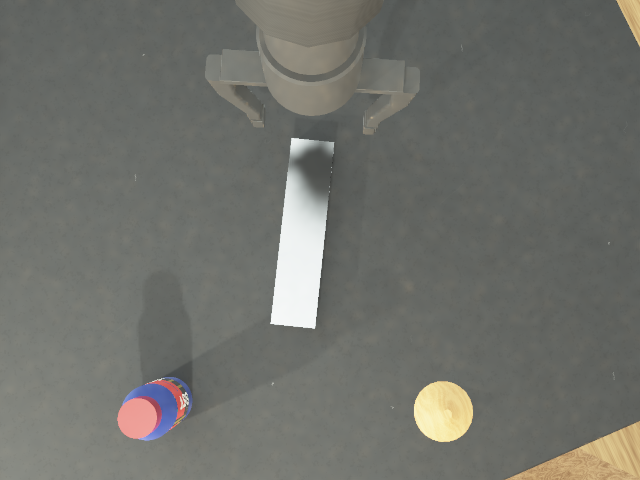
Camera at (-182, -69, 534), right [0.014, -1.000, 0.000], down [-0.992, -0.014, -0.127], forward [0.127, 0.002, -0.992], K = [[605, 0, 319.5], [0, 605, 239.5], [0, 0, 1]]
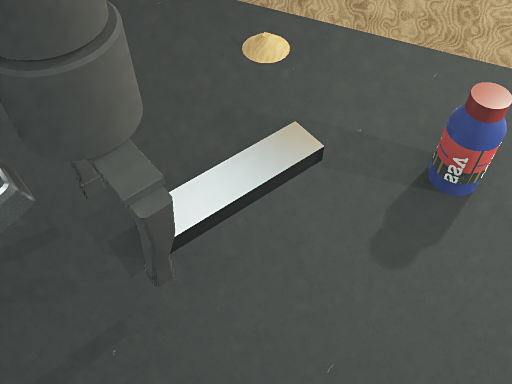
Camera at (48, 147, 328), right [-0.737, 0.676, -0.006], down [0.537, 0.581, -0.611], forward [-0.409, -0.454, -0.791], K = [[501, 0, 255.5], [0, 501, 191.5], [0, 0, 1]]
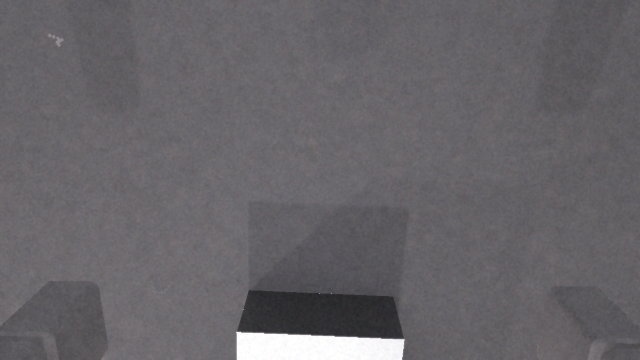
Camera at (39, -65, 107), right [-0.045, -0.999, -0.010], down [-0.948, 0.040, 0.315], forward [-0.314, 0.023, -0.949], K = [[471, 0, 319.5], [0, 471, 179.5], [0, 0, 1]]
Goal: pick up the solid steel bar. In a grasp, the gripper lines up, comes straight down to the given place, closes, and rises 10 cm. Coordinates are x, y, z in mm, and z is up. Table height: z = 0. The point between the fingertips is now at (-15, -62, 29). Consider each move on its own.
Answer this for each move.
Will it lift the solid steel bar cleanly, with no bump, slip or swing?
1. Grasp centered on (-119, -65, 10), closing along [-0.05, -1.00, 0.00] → Yes
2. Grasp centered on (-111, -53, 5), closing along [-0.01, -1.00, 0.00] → Yes
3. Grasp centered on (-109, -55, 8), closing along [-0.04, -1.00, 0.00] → Yes
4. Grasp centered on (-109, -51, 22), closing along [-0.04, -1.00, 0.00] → No
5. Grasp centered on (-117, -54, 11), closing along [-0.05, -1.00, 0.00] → Yes
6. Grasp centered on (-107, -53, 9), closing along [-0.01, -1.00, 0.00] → Yes
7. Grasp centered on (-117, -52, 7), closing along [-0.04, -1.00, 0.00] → Yes
